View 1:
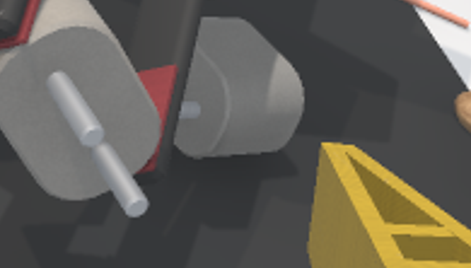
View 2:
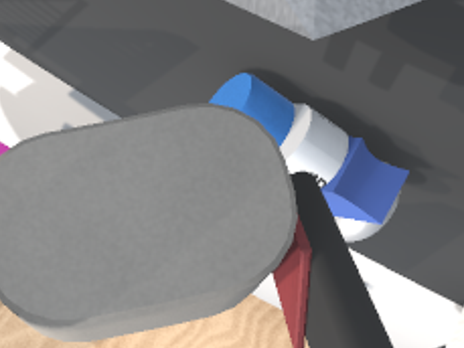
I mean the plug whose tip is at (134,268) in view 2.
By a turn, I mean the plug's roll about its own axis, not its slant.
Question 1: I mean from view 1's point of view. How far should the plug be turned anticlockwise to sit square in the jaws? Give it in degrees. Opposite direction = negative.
11
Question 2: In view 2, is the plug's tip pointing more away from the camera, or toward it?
away
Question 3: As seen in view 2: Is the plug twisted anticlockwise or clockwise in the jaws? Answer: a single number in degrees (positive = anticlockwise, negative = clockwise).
11
